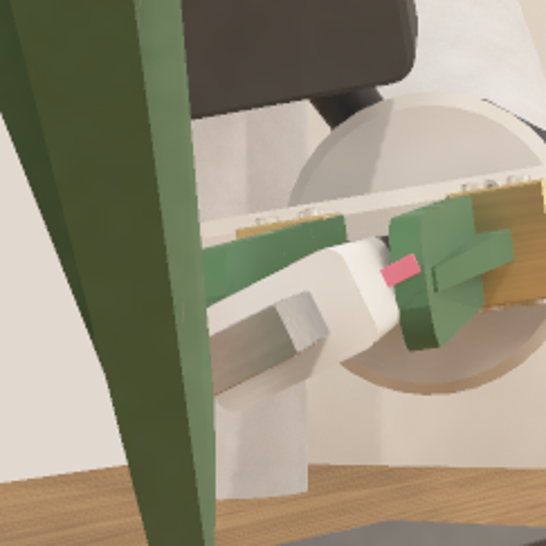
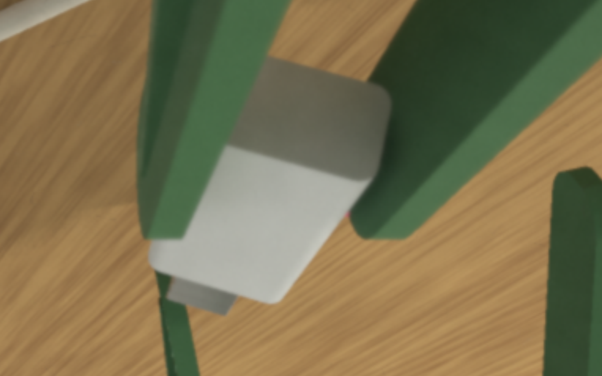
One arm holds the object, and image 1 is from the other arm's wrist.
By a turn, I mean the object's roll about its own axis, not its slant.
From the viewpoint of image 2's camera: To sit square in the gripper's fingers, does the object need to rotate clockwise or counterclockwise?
counterclockwise

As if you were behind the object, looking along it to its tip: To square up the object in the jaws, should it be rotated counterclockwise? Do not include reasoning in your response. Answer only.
yes

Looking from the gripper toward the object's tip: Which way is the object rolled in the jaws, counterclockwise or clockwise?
clockwise

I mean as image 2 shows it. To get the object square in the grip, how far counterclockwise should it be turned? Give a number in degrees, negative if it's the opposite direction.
+18
